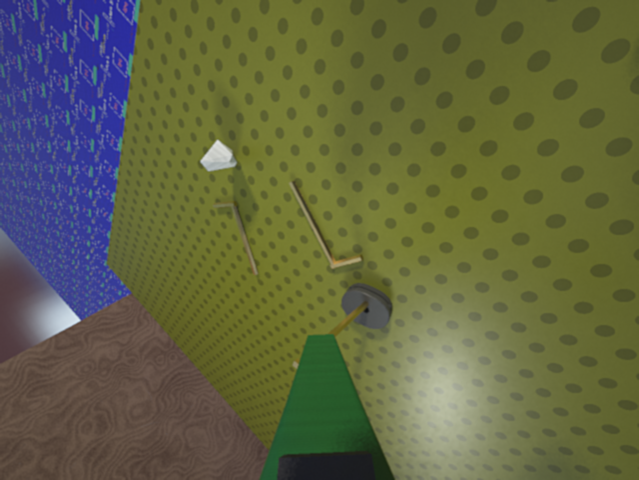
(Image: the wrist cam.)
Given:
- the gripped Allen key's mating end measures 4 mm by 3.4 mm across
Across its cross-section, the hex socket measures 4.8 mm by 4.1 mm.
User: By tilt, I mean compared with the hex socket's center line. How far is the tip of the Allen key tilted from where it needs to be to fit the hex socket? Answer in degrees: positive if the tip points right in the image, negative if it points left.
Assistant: +12°

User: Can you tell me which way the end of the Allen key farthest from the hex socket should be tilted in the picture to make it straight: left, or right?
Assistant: Right

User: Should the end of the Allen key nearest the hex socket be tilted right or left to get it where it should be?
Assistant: left

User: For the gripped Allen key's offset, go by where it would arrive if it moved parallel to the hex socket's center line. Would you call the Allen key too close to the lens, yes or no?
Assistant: Yes

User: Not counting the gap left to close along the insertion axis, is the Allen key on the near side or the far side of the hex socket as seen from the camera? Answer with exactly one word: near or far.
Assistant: near

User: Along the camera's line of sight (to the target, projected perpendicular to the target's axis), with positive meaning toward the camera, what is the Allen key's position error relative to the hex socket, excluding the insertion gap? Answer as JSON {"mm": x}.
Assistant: {"mm": 5}
